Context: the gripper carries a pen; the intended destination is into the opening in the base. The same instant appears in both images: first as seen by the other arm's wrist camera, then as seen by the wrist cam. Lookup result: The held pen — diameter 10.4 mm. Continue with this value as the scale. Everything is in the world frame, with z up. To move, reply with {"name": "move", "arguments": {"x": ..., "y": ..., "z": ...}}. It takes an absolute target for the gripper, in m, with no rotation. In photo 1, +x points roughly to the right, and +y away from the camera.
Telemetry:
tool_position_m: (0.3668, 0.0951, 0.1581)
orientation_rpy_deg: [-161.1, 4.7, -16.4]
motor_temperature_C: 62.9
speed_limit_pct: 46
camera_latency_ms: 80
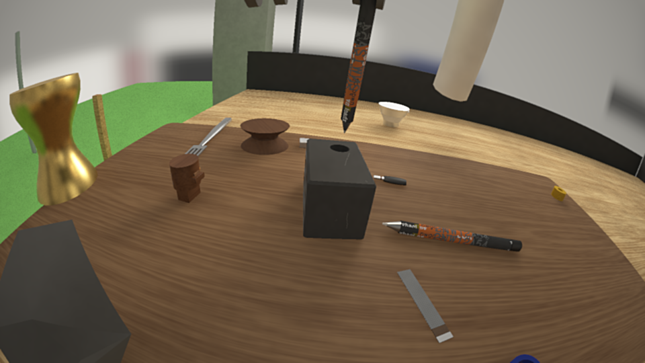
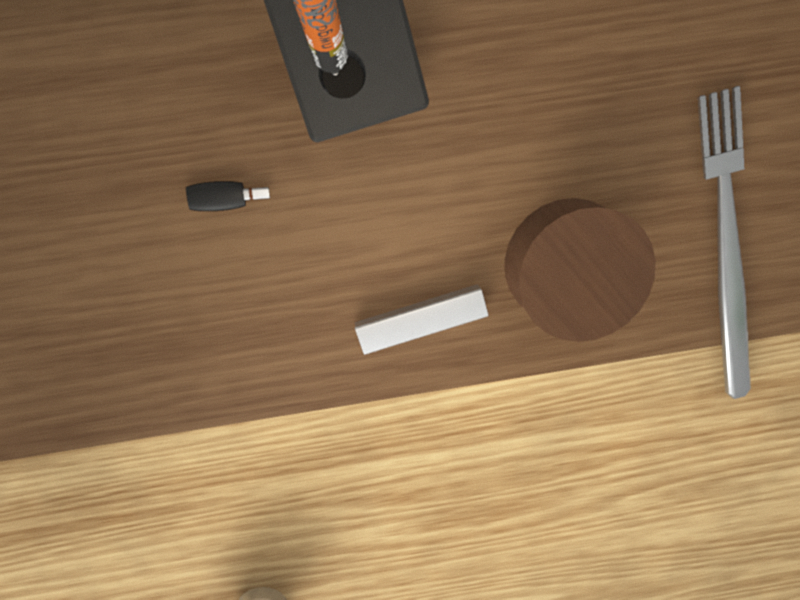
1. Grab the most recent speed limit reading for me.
46%
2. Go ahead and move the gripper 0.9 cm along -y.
{"name": "move", "arguments": {"x": 0.3668, "y": 0.0861, "z": 0.1581}}
